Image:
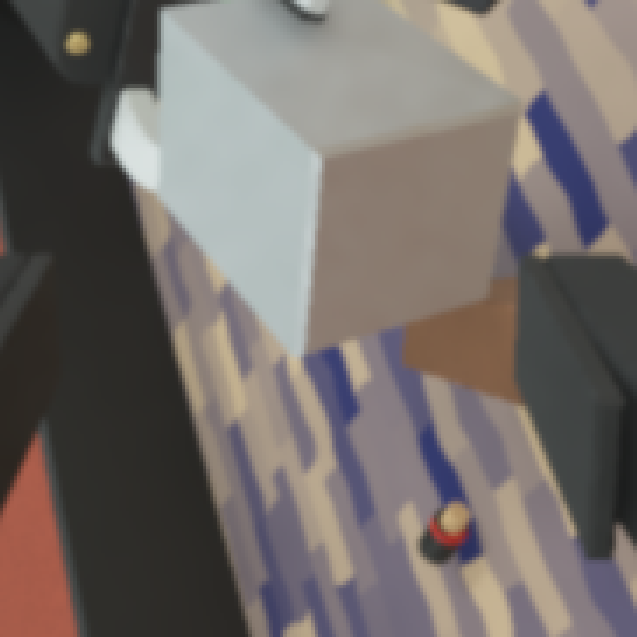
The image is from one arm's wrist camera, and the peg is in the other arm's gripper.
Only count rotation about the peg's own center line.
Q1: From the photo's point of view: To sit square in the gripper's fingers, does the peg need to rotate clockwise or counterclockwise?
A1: Clockwise
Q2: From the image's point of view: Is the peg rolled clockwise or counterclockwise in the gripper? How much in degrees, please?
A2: 11° counterclockwise
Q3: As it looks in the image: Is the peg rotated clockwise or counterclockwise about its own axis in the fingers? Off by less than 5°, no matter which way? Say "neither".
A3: Counterclockwise
